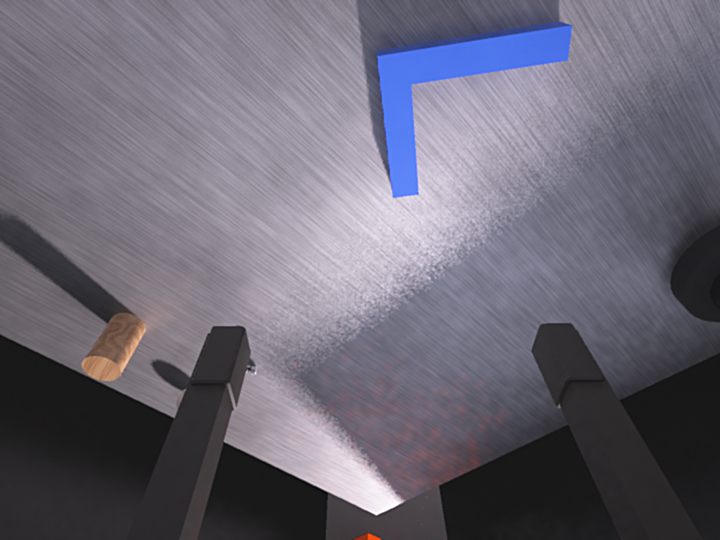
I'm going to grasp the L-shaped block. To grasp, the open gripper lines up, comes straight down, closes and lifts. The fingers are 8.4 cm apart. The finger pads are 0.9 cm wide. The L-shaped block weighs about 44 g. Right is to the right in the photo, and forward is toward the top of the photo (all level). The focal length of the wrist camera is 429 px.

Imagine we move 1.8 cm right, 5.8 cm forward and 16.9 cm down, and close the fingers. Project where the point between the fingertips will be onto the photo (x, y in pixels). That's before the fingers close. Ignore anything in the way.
(408, 34)

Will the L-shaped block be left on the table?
Yes

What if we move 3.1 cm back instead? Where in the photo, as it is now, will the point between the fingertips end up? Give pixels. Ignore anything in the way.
(387, 405)

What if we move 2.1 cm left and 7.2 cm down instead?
(332, 219)

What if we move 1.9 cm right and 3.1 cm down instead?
(438, 275)

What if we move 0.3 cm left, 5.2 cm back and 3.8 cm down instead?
(373, 361)
